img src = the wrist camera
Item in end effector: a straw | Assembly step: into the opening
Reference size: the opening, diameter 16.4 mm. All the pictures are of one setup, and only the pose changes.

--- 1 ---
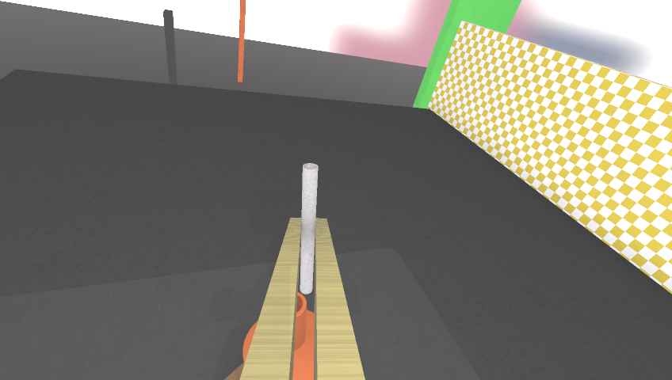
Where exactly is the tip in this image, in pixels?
(306, 289)
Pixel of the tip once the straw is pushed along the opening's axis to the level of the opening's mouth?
(305, 307)

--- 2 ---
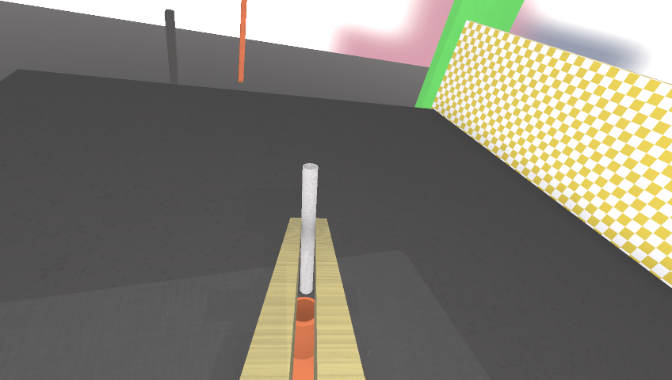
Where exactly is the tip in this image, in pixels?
(306, 289)
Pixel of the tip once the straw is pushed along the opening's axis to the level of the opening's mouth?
(305, 306)

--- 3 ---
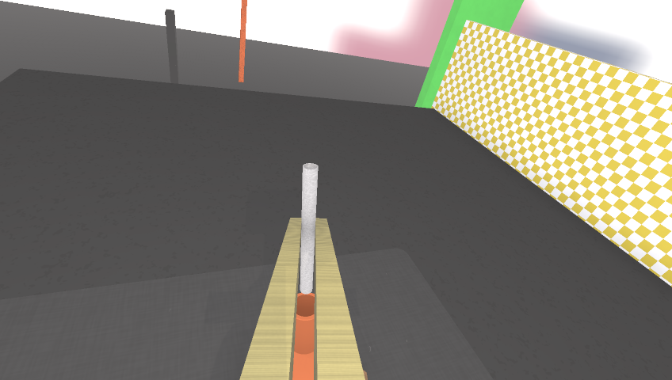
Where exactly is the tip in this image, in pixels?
(306, 289)
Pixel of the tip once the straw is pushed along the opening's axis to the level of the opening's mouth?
(305, 305)

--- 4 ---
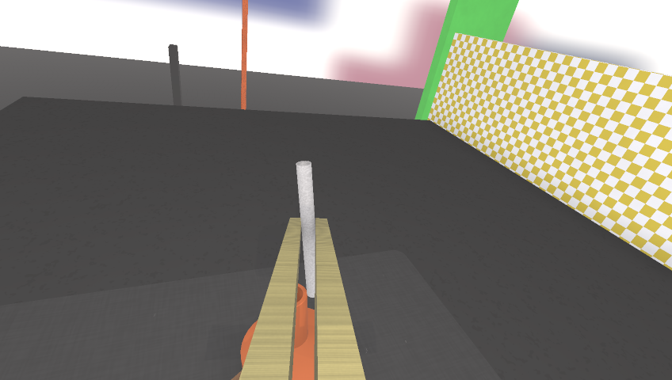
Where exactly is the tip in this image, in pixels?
(313, 293)
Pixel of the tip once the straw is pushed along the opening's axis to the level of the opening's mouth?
(313, 293)
